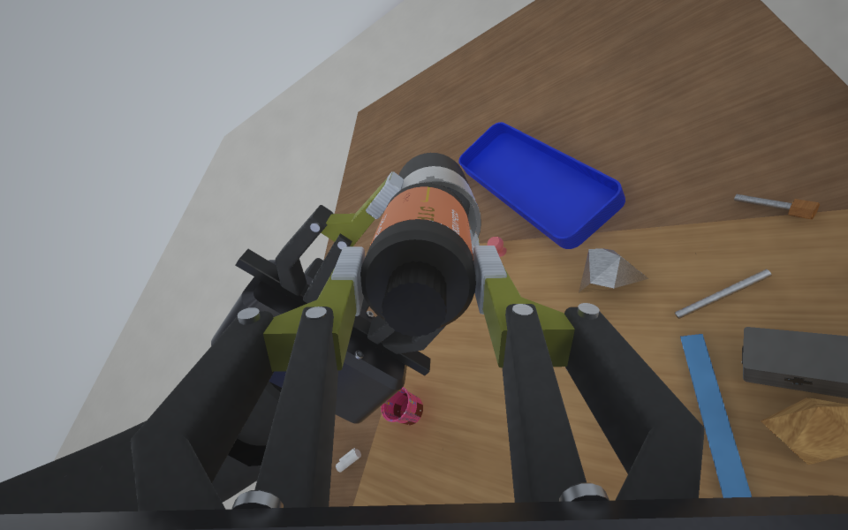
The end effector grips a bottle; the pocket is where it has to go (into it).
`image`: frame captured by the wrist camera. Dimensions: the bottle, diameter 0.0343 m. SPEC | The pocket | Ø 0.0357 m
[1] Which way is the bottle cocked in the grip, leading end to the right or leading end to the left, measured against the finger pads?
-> right
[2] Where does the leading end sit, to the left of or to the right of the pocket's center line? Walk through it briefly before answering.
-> Leading end at [425, 222], pocket at [435, 225]
Gap along the axis ≈ 9.9 mm
Pushed straight in, it lands at [425, 214]
Its miss has a component of 9.4 px to the left
Scale that way ≈ 2.3 px/mm
Offset = 9.4 / 2.3 = 4.1 mm
Answer: left
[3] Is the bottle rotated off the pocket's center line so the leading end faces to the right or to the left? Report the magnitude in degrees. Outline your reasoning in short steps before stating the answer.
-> Leading end at [425, 222]
50 mm back along its center line: [417, 283]
If it were straight, that would be at [429, 283]
The difference has a component of 11.8 px to the left
At about 3.38 px/mm, that's 11.8 / 3.38 = 3.5 mm
Its back end leans asin(3.5 / 50) = 4° that way, so its leading end points to the right
Answer: 4° right
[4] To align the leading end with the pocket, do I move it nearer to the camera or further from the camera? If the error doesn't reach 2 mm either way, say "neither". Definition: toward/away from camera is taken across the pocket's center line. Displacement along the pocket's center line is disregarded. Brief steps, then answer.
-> Leading end at [425, 222], pocket at [435, 225]
Gap along the axis ≈ 9.9 mm
Pushed straight in, it lands at [425, 214]
Its miss has a component of 12.2 px nearer to the camera
Scale that way ≈ 2.17 px/mm
Offset = 12.2 / 2.17 = 5.6 mm
Answer: further
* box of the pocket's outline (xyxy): [395, 185, 476, 261]
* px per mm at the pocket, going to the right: 2.3
